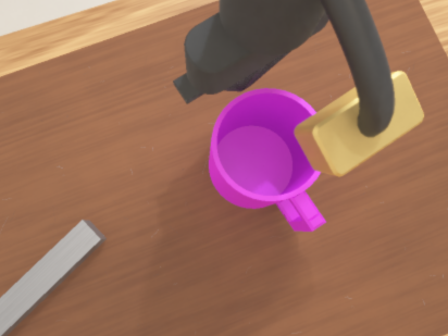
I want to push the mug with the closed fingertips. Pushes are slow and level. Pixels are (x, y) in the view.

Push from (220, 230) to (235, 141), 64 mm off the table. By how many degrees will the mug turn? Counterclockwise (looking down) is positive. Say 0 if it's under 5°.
-44
